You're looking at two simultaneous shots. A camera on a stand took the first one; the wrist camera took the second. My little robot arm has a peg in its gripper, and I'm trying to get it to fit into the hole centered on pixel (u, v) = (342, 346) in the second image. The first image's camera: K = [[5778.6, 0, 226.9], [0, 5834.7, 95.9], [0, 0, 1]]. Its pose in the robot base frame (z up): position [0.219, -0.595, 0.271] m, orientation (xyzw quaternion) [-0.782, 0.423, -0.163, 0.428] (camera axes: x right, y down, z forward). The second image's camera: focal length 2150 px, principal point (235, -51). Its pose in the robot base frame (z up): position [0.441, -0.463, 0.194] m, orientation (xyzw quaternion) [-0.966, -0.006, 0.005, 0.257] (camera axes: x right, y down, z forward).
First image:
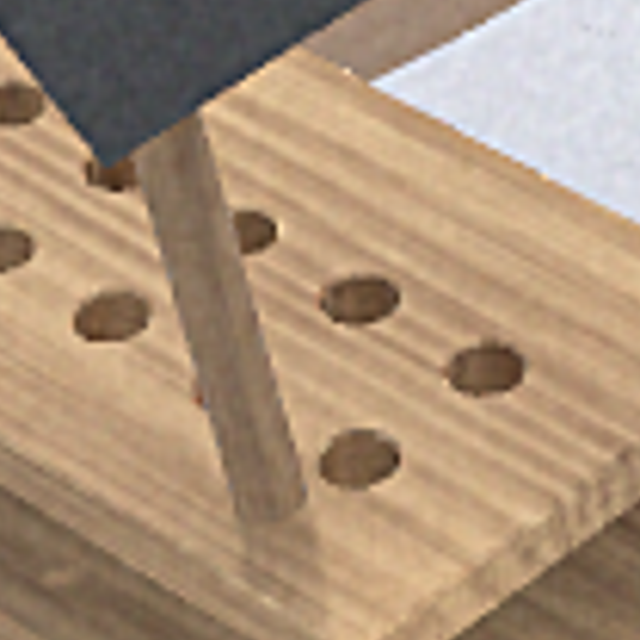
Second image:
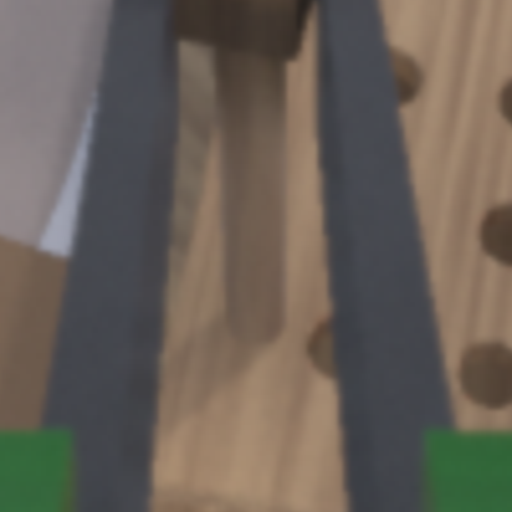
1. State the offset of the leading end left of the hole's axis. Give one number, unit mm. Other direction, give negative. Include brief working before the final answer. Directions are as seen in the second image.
Leading end at (256, 318), hole at (342, 346)
Gap along the axis ≈ 0.5 mm
Pushed straight in, it lands at (256, 320)
Its miss has a component of 87.0 px left
Scale that way ≈ 12.56 px/mm
Offset = 87.0 / 12.56 = 6.9 mm
Answer: 6.9
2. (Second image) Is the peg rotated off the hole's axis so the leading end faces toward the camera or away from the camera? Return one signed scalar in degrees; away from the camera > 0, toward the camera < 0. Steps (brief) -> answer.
Leading end at (256, 318)
30 mm back along its center line: (251, 106)
If it were straight, that would be at (257, 164)
The difference has a component of 59.5 px away from the camera
At about 13.36 px/mm, that's 59.5 / 13.36 = 4.5 mm
Its top leans asin(4.5 / 30) = 9° that way, so its leading end points toward the camera
Answer: -9
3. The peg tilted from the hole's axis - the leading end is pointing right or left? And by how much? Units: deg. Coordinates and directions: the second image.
1° right
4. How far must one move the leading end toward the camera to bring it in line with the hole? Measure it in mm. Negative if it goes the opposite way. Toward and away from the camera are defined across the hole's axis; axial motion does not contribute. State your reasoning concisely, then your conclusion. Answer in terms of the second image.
The second image: leading end at (256, 318), hole at (342, 346)
The first image: leading end at (271, 500), hole at (358, 458)
Let g be the gap along the axis, d the offset away from the second image's camera, and s the offset to the right in the second image
s ≈ -6.9 mm
In the second image it looks 1.4 mm out along the axis: 0.33 g + 0.94 d + 0.06 s = 1.4
In the first image it looks -2.1 mm out along the axis: 0.78 g + 0.43 d + 0.46 s = -2.1
Solving: g = 0.4 mm, d = 1.8 mm
Answer: 1.8
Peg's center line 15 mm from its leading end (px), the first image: (217, 312)
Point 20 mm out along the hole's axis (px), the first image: (329, 215)
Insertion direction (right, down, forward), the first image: [0.11, 0.81, 0.58]
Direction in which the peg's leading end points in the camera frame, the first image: [0.23, 0.83, 0.50]
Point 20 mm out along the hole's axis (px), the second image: (352, 252)
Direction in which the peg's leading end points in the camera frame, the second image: [0.02, 0.62, 0.78]
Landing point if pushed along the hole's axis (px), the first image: (272, 506)
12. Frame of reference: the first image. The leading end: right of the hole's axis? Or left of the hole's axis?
Left
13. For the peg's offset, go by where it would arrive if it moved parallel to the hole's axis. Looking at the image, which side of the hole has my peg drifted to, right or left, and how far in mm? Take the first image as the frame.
Left, 6.0 mm
